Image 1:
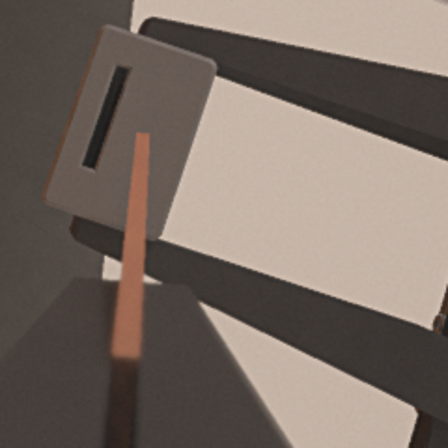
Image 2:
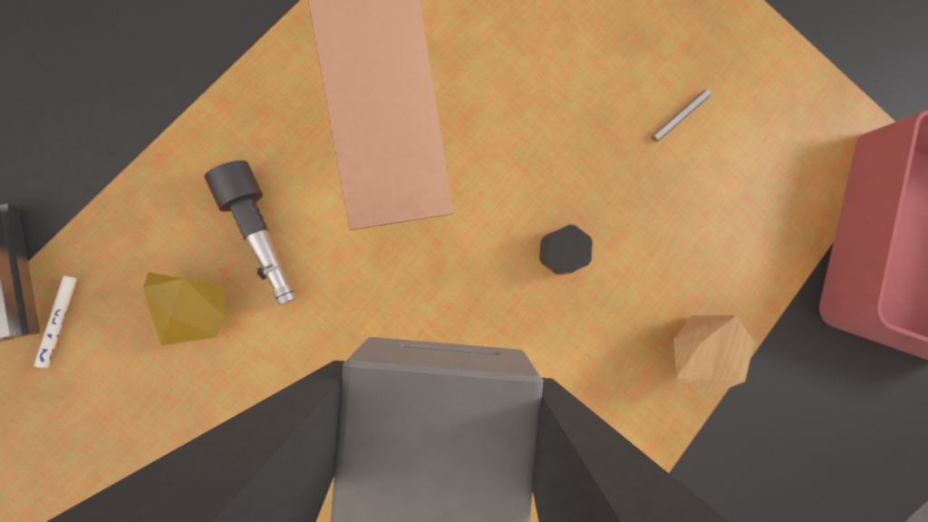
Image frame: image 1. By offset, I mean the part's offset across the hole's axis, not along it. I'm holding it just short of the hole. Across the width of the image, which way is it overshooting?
To the right.
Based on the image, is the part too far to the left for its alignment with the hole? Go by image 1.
No
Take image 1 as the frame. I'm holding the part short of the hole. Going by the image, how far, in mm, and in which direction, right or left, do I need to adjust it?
6.3 mm, left
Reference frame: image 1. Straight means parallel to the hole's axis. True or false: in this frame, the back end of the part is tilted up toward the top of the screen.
False
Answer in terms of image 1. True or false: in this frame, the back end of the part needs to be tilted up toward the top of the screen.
True
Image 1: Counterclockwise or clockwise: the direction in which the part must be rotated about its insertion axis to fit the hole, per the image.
clockwise
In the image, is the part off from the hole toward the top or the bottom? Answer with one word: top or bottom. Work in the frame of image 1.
bottom
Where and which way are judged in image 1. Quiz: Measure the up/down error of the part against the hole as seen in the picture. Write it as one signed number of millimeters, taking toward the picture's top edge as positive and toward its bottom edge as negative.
-14.2 mm
